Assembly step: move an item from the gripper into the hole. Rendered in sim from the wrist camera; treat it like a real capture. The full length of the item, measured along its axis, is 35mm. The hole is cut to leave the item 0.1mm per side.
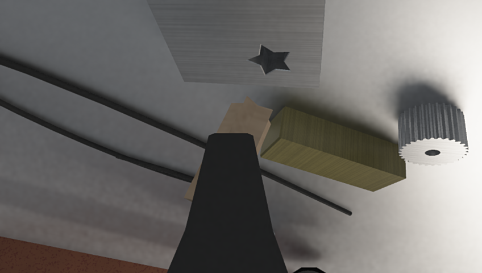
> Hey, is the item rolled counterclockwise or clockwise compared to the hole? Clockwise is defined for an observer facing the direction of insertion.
clockwise
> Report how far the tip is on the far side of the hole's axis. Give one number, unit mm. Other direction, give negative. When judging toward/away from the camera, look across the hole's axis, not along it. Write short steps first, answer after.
Tip at [253, 110], hole at [270, 61]
Gap along the axis ≈ 18.7 mm
Pushed straight in, it lands at [261, 66]
Its miss has a component of 6.7 px farther from the camera
Scale that way ≈ 1.85 px/mm
Offset = 6.7 / 1.85 = 3.6 mm
Answer: 3.6
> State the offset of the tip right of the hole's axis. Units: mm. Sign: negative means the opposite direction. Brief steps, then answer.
Tip at [253, 110], hole at [270, 61]
Gap along the axis ≈ 18.7 mm
Pushed straight in, it lands at [261, 66]
Its miss has a component of 7.6 px left
Scale that way ≈ 2.86 px/mm
Offset = 7.6 / 2.86 = 2.7 mm
Answer: -2.7
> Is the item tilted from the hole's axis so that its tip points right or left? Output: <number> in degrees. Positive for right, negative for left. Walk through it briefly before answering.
Tip at [253, 110]
10 mm back along its center line: [242, 135]
If it were straight, that would be at [248, 137]
The difference has a component of 6.8 px left
At about 3.14 px/mm, that's 6.8 / 3.14 = 2.2 mm
Its back end leans asin(2.2 / 10) = 13° that way, so its tip points right
Answer: 13
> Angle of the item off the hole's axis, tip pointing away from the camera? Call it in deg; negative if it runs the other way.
-2
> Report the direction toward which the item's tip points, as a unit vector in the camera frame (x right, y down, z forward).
[0.38, -0.83, 0.41]
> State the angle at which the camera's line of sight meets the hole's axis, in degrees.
50
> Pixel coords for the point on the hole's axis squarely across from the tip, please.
[262, 106]
